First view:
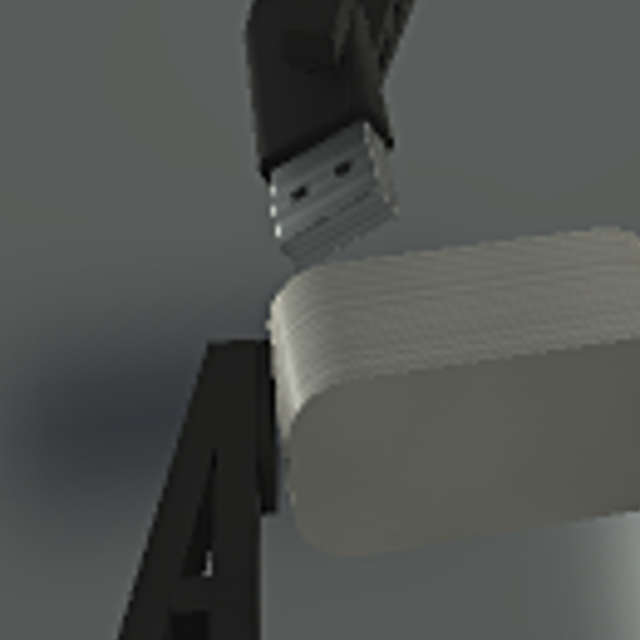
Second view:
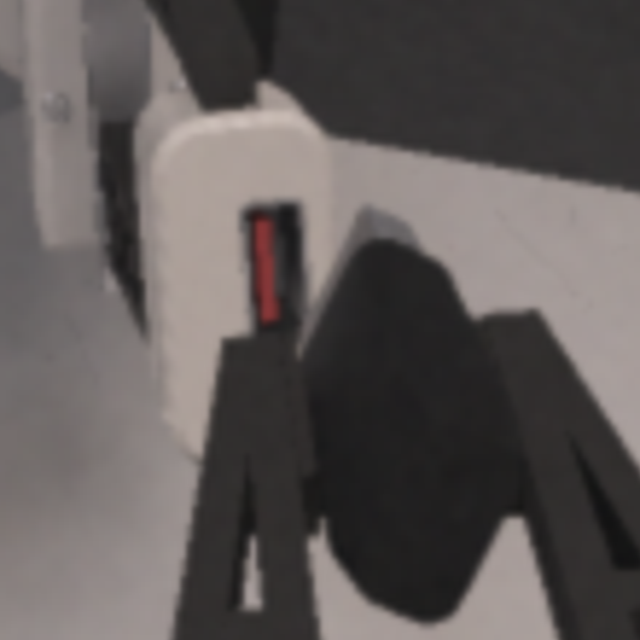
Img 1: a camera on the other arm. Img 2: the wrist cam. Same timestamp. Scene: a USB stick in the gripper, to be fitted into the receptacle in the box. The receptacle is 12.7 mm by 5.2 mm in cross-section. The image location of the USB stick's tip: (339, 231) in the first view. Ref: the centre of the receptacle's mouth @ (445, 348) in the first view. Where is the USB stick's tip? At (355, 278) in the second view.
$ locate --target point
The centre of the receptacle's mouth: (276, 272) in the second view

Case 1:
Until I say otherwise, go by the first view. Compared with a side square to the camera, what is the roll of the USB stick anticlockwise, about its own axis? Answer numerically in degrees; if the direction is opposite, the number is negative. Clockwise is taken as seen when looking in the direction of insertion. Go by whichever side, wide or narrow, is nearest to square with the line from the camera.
-24

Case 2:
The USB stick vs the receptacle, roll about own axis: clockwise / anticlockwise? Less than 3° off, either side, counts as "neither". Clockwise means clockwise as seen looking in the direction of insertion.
clockwise

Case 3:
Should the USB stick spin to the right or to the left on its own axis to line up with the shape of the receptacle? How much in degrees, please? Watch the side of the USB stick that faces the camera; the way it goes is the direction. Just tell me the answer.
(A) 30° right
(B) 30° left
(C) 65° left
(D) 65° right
A

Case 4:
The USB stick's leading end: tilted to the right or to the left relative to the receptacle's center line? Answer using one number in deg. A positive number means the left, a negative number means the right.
3

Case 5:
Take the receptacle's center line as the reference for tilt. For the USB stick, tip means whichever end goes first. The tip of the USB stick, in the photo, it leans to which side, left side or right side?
left

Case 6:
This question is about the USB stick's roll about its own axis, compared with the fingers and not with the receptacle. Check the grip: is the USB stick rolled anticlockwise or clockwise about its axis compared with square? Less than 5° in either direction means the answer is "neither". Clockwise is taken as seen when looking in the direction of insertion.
clockwise

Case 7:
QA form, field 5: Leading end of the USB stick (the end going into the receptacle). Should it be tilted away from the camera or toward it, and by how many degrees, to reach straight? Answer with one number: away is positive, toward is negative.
-6°

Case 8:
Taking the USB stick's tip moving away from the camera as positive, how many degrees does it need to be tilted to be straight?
-6°

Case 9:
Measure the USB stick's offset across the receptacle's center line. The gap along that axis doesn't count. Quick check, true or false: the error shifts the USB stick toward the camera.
False

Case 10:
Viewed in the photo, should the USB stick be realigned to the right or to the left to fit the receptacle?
Right

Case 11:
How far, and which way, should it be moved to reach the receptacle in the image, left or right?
6.5 mm right

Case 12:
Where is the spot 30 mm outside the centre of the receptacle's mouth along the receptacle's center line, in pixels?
(388, 170)

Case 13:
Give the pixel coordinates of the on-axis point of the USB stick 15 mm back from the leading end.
(323, 141)

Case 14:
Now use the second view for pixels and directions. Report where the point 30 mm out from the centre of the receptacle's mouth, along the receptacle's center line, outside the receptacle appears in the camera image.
(345, 380)

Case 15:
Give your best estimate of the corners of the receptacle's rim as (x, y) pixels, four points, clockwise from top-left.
(244, 208), (299, 202), (308, 334), (254, 341)

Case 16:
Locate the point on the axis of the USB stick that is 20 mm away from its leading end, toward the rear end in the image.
(385, 369)

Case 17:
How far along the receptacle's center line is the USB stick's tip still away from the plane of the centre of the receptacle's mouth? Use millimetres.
24.0 mm

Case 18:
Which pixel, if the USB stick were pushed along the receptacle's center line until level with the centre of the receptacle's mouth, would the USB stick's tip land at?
(299, 205)

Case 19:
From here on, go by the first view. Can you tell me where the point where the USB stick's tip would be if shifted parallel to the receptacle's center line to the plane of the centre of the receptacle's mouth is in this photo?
(376, 382)

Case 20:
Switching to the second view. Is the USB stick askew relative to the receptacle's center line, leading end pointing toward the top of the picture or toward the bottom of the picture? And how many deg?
2° up
